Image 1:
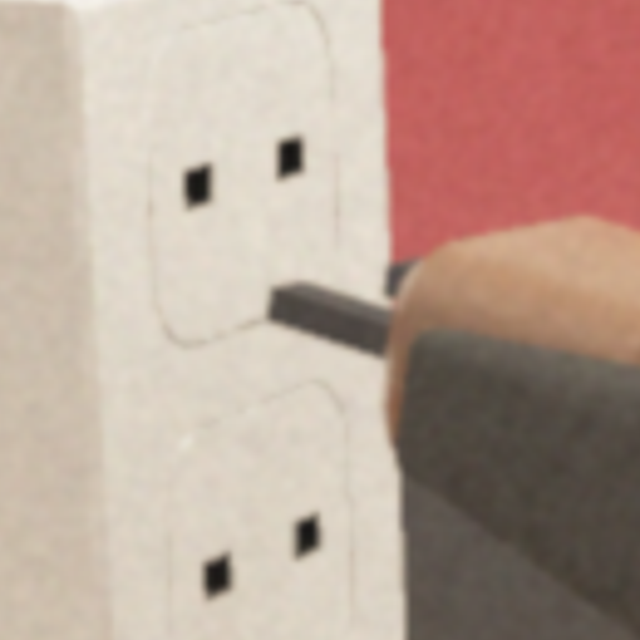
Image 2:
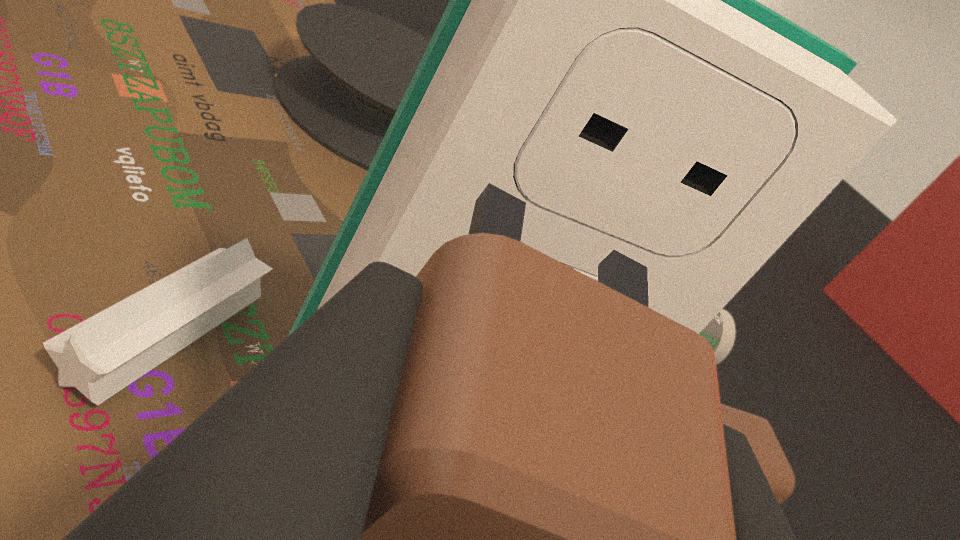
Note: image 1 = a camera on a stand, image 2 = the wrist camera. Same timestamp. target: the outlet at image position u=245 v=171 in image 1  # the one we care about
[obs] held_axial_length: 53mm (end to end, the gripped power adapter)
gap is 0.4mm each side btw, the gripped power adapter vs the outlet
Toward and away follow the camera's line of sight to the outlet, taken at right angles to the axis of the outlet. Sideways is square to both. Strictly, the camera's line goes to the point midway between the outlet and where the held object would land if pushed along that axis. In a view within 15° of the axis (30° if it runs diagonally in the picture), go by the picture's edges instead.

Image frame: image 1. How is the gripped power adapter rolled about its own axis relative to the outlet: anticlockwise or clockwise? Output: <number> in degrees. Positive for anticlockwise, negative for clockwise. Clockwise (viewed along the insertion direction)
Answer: -2
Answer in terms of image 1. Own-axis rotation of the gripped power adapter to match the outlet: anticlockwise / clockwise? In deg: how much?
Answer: Anticlockwise, 2°
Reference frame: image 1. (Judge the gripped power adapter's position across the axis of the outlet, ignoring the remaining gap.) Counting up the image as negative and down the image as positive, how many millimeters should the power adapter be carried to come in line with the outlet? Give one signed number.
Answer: -12.4 mm
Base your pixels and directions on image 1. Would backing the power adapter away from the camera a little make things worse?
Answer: No
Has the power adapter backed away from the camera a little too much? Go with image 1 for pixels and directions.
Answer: No
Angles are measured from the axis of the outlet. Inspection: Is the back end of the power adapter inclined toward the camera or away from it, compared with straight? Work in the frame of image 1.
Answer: The back end is inclined 6° toward the camera.
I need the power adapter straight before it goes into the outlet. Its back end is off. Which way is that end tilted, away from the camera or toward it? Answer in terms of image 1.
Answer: Toward the camera.
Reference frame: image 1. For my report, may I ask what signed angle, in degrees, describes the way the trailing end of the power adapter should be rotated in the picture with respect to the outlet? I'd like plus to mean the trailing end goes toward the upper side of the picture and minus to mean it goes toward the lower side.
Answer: +13°
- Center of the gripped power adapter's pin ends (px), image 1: (340, 287)
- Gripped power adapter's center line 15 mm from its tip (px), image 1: (451, 323)
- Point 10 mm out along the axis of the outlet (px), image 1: (322, 175)
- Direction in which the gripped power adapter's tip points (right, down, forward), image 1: [-0.84, -0.30, 0.45]
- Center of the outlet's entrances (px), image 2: (655, 156)
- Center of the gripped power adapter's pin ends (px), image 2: (563, 232)
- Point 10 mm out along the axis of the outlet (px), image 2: (671, 187)
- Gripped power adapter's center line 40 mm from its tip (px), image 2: (543, 467)
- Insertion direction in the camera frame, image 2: [-0.08, -0.63, 0.78]
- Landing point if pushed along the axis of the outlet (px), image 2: (543, 162)
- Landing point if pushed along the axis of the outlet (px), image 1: (174, 278)
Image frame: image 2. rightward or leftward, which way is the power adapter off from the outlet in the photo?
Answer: leftward
